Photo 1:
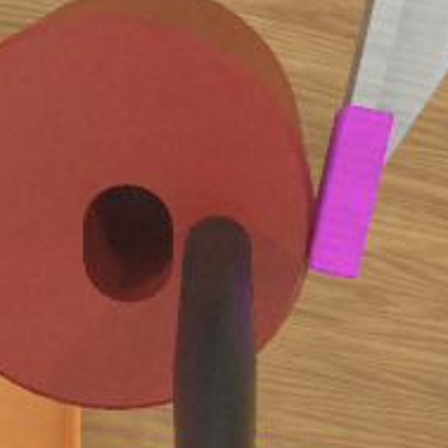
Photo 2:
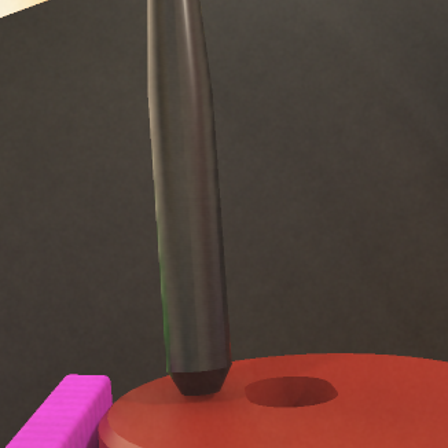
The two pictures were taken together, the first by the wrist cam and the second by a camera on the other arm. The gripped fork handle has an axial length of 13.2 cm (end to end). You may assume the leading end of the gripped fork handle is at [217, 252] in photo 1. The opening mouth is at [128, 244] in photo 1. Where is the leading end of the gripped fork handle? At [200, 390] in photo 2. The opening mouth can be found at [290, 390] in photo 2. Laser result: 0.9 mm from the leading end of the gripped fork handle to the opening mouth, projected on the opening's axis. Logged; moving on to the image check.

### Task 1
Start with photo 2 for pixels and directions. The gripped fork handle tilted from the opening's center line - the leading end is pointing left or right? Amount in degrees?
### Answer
1° right
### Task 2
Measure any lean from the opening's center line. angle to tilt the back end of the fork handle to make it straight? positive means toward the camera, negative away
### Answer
+5°
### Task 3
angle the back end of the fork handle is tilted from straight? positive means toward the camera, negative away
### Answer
-5°
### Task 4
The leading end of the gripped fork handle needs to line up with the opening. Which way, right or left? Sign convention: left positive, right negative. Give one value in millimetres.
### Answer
-14.2
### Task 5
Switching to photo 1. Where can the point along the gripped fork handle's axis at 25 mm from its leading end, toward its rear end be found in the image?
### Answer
[216, 319]
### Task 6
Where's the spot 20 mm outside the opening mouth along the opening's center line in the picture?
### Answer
[114, 282]
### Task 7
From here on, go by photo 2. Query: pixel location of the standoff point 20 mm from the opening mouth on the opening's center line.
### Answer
[284, 266]
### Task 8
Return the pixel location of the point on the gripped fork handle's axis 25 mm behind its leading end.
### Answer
[190, 233]
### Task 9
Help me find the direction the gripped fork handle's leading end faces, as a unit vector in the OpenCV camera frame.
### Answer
[0.08, 1.00, -0.05]
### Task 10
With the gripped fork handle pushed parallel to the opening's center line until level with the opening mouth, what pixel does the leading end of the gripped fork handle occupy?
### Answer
[201, 396]
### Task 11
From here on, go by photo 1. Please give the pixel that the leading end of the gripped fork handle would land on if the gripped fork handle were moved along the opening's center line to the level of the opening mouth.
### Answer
[217, 251]
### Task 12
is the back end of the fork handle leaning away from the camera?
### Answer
yes
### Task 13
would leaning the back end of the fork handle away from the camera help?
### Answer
no
